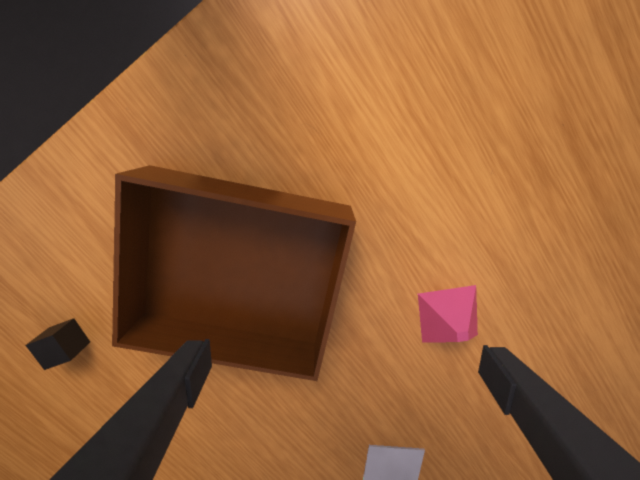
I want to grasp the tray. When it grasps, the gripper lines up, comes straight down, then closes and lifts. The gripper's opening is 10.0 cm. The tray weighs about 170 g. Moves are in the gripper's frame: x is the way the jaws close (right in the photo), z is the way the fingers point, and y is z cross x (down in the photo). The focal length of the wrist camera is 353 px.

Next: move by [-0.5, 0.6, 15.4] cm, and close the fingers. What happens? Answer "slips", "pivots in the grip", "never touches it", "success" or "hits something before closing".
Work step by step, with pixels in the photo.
Open fingertips: [263, 239] and [389, 241]
Their height above the table: 2.9 cm
Way in: clear.
The fingers overlap it by 2.1 cm from their tips.
Width at the pads: 0.5 cm
Once gripped, the pads press on it head-on.
Weight: about 170 g
Center of mass: [236, 270], 9.6 cm horizontally from the middle of where it's gripped
The pads can hold that.
Answer: success
